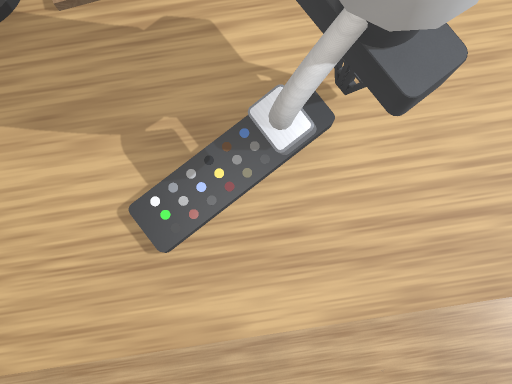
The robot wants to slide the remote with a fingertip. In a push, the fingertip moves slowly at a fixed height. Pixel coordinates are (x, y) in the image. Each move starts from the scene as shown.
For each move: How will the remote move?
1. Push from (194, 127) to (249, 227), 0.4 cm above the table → It slides, and turns counterclockwise by about 45° (seen from above).
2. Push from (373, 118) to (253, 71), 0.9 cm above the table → It slides, and turns counterclockwise by about 25° (seen from above).
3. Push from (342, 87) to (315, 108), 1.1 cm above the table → It slides along with almost no turn.
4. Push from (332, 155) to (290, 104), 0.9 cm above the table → It slides, and turns counterclockwise by about 20° (seen from above).
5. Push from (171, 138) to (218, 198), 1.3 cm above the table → It slides, and turns counterclockwise by about 25° (seen from above).
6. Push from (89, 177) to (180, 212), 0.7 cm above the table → It slides, and turns counterclockwise by about 20° (seen from above).
